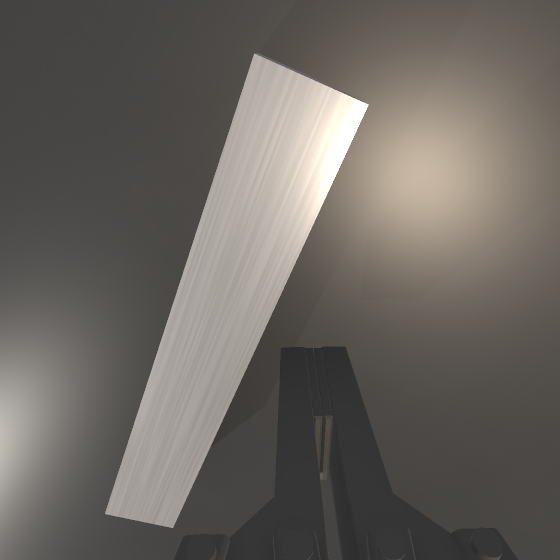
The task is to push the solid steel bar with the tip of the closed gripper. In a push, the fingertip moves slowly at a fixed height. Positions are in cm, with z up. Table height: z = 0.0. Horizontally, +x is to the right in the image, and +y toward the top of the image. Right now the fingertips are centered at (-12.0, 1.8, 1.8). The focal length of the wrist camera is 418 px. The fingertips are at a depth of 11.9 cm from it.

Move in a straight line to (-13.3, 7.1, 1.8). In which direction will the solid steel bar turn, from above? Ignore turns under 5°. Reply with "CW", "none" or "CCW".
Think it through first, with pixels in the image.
The push goes from (312, 377) to (263, 194).
In the image, it goes mostly up.
The center of mass is at (207, 337). Projected to the push's height, it's at (203, 351).
The push's line passes right of the center of mass.
Pushing up, right of the center of mass, turns it counterclockwise.
Answer: CCW

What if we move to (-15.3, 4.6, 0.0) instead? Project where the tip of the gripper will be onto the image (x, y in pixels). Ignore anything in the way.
(197, 261)

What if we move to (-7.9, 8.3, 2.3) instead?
(531, 139)
